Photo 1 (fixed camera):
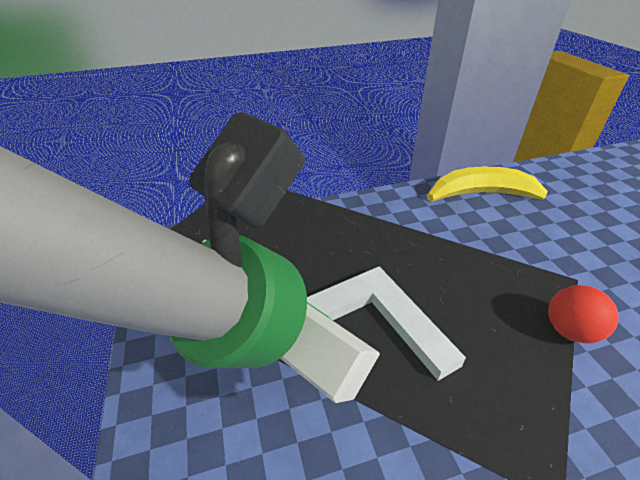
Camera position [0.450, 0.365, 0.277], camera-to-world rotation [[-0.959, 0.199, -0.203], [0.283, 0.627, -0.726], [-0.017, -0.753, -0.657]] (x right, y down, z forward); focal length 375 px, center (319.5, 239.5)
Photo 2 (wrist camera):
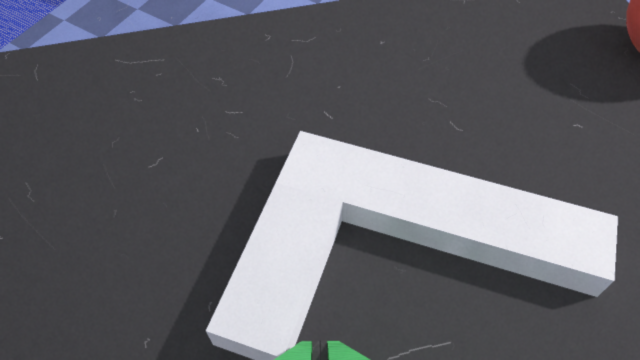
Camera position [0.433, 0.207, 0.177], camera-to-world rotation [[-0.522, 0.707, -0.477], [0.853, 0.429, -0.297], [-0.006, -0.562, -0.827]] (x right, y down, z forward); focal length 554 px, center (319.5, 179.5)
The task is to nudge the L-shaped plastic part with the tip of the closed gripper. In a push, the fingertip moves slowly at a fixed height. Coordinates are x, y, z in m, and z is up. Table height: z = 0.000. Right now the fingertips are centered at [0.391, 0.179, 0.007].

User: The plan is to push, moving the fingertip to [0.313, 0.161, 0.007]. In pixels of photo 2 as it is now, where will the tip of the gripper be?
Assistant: [384, 155]

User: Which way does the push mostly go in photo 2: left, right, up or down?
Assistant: up

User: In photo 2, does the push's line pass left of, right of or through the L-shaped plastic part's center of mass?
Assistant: Left of it

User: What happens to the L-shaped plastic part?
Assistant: It slides, and turns clockwise by about 20° (seen from above).
